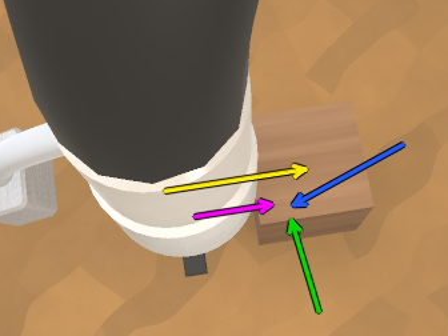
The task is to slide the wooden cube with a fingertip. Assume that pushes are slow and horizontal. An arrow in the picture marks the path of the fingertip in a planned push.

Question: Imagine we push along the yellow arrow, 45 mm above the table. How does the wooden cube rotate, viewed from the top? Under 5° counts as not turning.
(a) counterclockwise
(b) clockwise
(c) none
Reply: c
